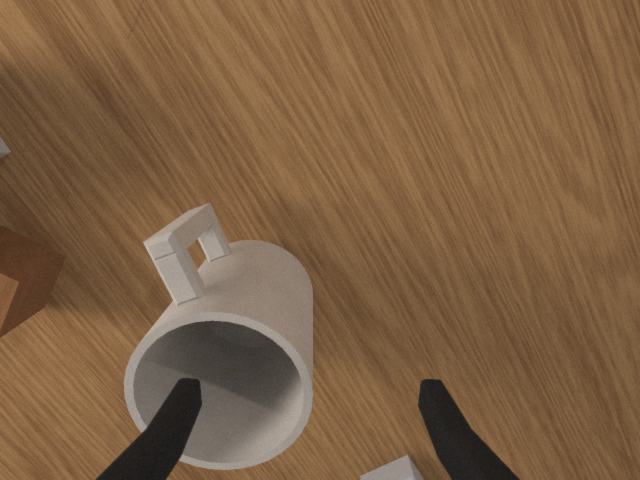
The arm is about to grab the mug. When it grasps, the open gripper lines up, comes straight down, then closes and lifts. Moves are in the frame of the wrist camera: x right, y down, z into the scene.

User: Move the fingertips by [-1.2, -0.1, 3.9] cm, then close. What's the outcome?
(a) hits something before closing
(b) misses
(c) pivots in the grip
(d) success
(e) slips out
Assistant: d
